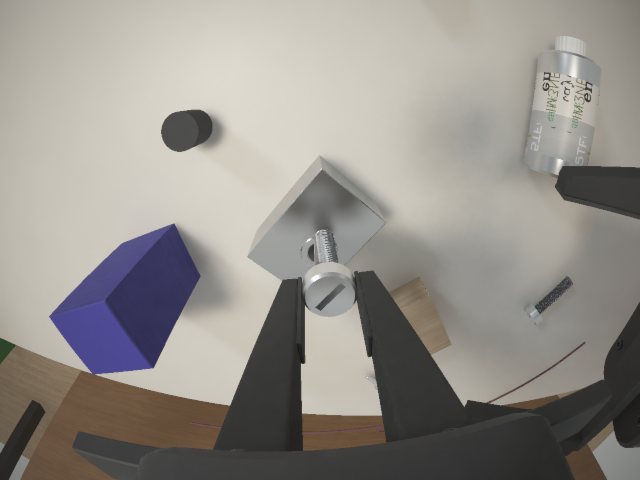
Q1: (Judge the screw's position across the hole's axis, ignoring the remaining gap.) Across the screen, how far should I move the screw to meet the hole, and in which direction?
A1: 2.9 mm to the left

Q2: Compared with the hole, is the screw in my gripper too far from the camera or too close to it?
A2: It's too close to the camera.

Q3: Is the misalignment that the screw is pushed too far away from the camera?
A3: No
